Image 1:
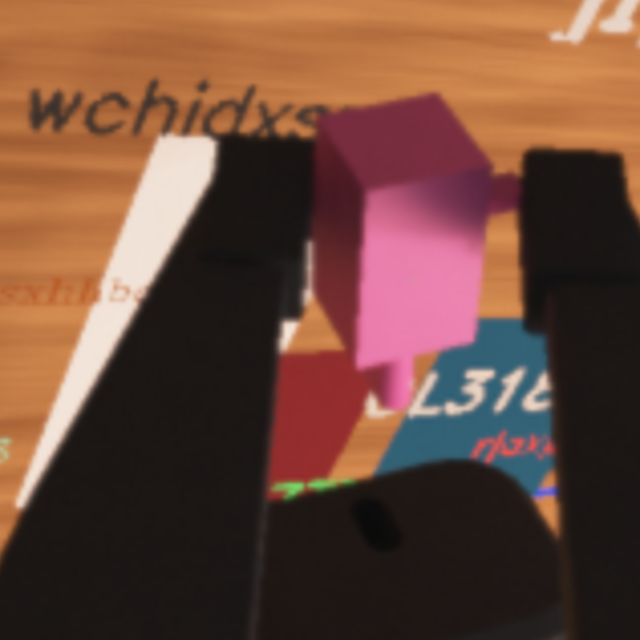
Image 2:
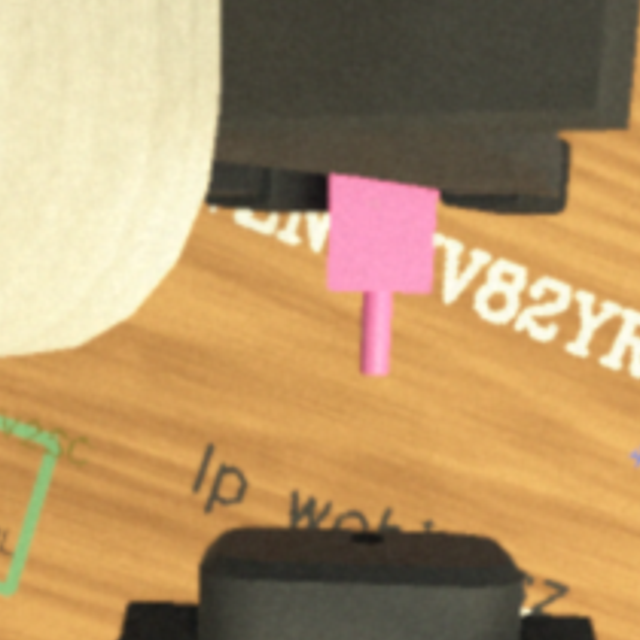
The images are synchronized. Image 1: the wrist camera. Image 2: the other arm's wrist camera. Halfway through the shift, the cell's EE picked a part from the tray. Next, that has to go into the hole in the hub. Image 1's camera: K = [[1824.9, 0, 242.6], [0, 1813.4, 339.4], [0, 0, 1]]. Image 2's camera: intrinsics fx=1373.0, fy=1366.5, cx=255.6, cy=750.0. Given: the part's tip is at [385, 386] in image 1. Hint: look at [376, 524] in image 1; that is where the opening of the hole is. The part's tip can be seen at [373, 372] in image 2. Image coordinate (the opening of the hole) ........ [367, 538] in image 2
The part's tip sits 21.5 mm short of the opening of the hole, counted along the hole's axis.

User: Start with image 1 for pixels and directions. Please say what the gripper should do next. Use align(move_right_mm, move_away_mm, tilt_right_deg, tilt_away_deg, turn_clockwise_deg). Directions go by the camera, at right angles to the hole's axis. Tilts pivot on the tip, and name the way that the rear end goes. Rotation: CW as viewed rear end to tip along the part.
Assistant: align(0.2, 0.2, 0, 0, 0)
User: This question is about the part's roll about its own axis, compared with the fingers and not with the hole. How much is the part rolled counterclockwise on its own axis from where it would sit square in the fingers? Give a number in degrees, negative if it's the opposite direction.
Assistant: +24
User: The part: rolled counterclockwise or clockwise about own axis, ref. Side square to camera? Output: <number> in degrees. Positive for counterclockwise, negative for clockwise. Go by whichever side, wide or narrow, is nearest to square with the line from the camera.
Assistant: +25
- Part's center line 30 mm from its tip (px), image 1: [402, 156]
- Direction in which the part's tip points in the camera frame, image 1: [0.00, 0.75, 0.66]
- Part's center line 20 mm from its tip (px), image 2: [381, 206]
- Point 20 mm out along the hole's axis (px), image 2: [374, 384]
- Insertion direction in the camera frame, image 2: [-0.02, 0.95, 0.32]
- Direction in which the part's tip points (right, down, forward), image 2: [-0.02, 0.94, 0.33]
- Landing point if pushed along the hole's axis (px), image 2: [365, 538]
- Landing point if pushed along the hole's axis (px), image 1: [375, 525]
